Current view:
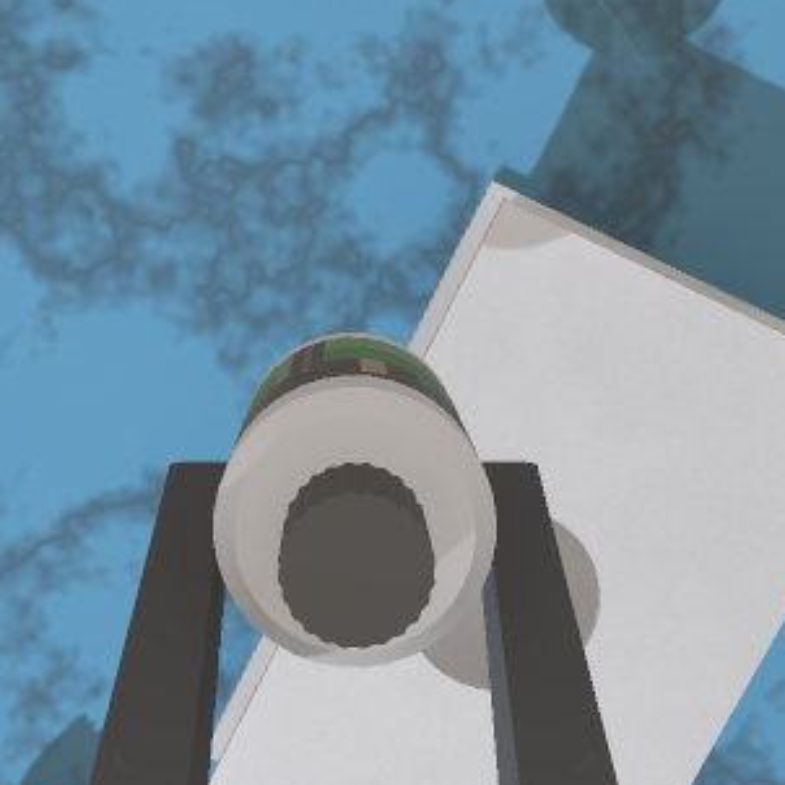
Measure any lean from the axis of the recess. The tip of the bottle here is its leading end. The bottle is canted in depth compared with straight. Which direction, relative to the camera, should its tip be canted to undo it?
Toward the camera

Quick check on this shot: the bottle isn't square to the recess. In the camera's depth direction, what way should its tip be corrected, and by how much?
Toward the camera, 7°

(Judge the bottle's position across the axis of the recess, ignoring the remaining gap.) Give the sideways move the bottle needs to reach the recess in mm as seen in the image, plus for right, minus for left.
+15.9 mm

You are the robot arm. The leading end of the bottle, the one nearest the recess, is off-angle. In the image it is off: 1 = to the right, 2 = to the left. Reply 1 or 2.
2

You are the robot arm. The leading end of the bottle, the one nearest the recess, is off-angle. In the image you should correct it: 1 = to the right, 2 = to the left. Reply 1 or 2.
1

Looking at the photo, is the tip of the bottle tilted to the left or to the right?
To the left.

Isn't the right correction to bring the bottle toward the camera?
No

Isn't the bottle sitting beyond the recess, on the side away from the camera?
No

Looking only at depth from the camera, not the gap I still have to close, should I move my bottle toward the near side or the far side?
Toward the far side.
